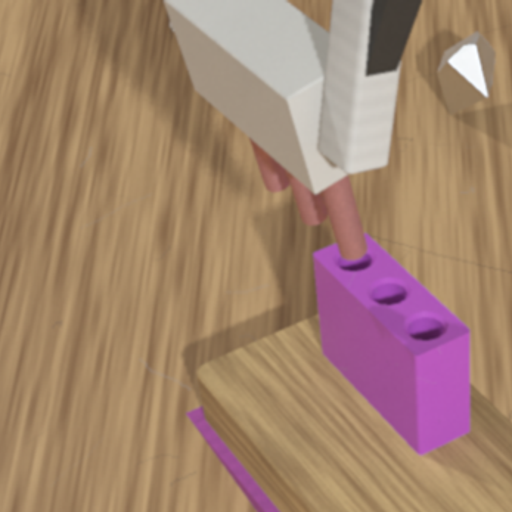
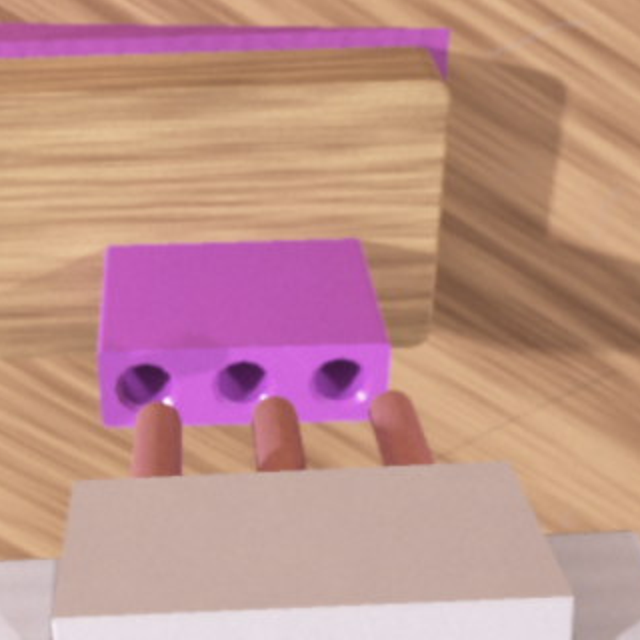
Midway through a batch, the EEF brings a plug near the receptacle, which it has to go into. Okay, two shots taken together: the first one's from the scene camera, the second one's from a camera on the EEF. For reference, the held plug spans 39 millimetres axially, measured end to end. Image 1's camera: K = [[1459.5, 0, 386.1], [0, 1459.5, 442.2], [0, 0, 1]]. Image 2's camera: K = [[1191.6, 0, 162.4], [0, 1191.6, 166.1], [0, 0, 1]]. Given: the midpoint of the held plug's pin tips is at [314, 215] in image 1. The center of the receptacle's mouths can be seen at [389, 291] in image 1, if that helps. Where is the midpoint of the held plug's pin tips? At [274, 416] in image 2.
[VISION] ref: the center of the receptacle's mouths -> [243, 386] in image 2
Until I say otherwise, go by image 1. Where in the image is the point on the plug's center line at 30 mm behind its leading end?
[271, 72]
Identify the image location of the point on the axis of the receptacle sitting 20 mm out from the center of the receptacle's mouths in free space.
[384, 200]
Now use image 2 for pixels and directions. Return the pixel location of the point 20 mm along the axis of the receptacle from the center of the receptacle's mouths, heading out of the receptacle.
[254, 501]
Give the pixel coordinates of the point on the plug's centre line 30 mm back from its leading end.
[301, 605]
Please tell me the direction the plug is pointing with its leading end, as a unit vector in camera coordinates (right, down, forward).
[0.02, -0.30, 0.95]
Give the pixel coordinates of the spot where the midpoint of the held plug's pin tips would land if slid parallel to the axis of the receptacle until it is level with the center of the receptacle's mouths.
[259, 299]
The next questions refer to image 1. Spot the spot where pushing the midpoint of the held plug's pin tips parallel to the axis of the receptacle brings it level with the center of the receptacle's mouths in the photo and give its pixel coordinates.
[323, 312]
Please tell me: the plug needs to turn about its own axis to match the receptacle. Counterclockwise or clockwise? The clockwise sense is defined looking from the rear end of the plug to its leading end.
clockwise
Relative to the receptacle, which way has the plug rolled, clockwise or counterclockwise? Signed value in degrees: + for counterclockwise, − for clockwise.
1.8
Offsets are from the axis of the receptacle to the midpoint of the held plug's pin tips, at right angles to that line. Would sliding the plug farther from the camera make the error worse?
No
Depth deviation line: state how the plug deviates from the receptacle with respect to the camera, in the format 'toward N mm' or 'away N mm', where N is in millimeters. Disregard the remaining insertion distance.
toward 4.7 mm
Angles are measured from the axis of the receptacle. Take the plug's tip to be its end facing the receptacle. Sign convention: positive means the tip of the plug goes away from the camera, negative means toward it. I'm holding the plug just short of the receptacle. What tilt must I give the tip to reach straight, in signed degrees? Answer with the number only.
-5.7
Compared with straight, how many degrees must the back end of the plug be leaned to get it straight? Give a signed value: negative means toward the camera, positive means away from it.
+5.7°
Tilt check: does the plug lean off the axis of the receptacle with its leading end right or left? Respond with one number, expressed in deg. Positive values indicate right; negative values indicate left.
8.7
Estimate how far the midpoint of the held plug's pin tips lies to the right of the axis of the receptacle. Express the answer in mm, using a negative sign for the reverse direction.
-12.1
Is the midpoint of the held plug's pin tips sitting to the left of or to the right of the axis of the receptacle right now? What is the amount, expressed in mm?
left, 12.1 mm
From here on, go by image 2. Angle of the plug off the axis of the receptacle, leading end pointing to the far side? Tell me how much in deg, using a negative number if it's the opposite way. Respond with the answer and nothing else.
10.3
